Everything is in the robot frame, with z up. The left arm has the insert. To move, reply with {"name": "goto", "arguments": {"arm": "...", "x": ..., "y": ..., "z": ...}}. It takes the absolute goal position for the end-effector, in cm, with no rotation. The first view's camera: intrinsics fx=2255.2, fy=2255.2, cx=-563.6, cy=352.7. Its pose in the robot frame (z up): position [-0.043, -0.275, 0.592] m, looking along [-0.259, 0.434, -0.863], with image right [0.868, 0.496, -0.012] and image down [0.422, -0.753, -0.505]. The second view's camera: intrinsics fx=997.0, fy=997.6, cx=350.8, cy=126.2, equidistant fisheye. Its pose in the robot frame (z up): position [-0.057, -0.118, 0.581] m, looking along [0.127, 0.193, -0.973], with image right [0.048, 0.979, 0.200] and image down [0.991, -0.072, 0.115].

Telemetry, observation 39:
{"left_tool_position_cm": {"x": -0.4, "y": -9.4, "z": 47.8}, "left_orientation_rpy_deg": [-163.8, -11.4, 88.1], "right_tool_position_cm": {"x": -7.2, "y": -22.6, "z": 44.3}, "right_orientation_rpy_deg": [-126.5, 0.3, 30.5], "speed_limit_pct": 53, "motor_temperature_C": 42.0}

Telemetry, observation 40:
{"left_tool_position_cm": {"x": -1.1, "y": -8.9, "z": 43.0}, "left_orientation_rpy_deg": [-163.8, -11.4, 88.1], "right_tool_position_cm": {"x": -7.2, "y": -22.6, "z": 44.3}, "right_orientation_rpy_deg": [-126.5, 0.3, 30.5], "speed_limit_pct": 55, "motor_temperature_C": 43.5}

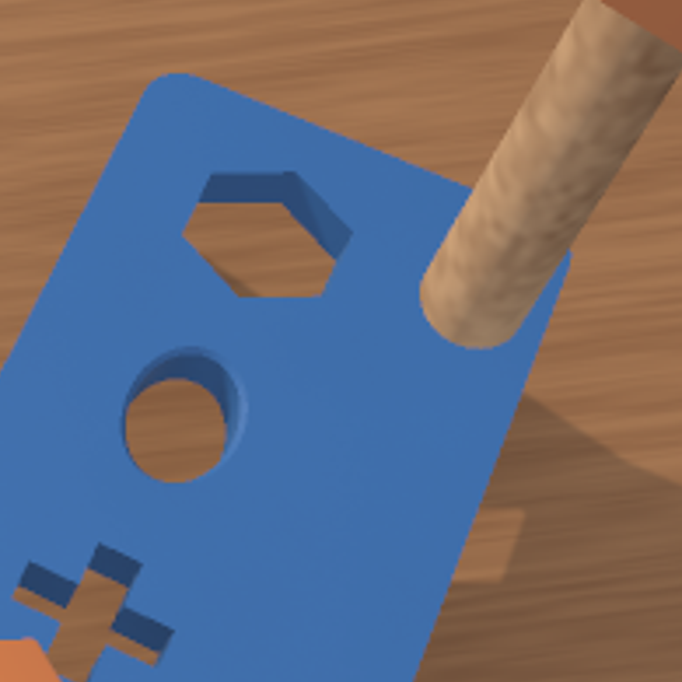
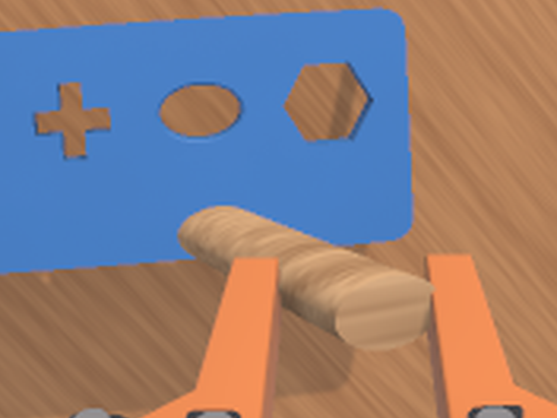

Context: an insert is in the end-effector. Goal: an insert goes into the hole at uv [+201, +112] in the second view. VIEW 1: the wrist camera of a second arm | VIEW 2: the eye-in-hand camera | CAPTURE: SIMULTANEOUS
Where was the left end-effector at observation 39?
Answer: {"x": -0.4, "y": -9.4, "z": 47.8}
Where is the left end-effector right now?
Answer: {"x": -1.1, "y": -8.9, "z": 43.0}
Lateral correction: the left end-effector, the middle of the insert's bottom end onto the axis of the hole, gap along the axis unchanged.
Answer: {"name": "goto", "arguments": {"arm": "left", "x": -3.1, "y": -8.9, "z": 43.0}}
